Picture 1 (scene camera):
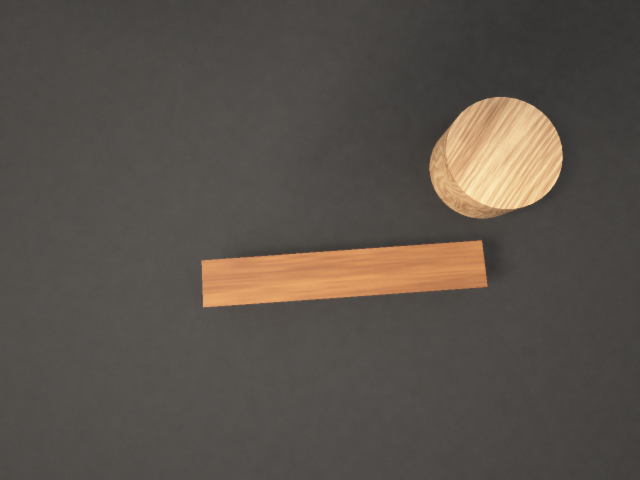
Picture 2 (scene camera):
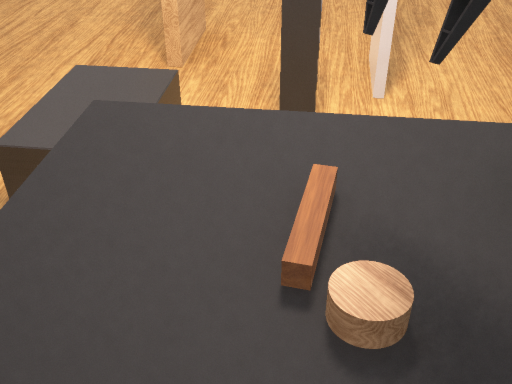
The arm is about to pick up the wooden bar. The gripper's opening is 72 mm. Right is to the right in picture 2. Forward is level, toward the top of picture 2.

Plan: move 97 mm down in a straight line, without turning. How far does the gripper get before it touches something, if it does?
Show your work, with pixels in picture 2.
Path of the gripper's tip: [399, 47] to [383, 152]
Height above the table: 129 mm to 32 mm
Nothing is in the way.
Answer: All the way
